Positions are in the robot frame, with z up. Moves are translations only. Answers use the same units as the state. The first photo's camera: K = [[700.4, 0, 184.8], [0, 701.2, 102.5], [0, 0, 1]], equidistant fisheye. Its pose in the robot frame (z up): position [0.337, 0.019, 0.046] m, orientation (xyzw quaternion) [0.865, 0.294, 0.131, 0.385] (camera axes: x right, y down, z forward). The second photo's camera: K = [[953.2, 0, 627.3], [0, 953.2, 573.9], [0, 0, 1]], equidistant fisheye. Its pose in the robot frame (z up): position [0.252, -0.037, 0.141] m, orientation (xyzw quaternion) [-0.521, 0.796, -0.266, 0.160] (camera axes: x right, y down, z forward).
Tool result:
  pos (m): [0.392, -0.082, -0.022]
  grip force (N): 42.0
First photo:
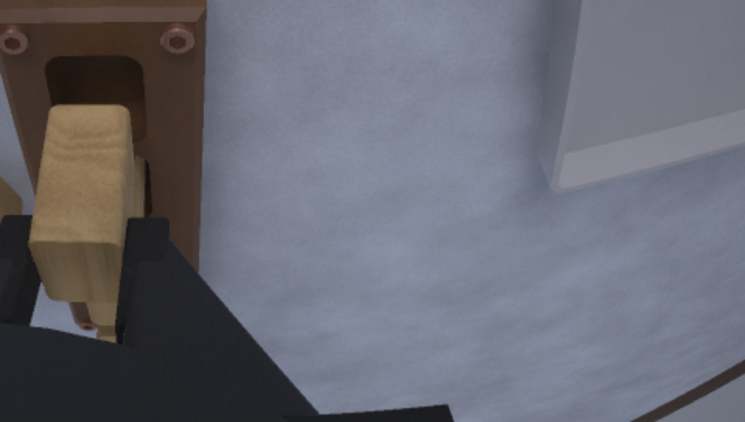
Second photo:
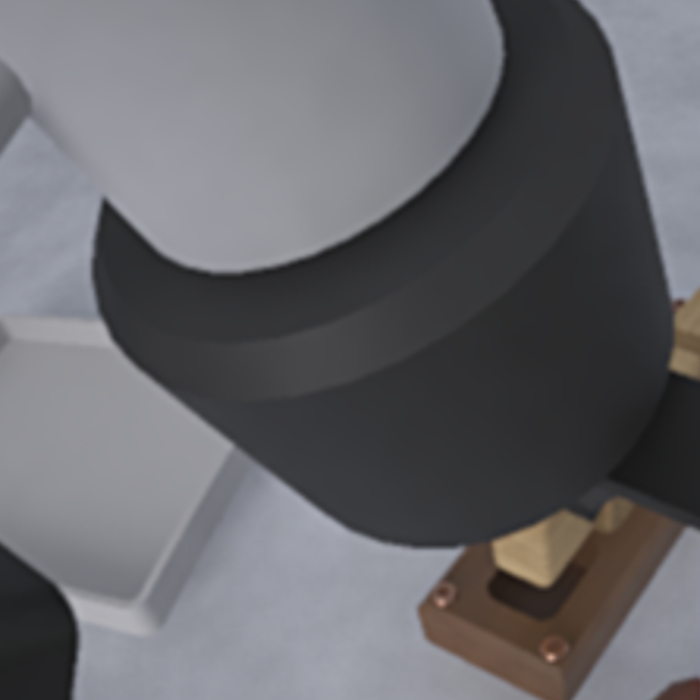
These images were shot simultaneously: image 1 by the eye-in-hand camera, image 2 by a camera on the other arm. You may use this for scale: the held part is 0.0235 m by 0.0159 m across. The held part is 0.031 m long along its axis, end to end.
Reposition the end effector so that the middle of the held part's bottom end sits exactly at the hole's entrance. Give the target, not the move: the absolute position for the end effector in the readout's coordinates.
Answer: [0.391, -0.081, -0.032]
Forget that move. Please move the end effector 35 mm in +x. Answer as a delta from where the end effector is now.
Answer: [0.035, 0.000, 0.000]
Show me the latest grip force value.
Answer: 42.0 N
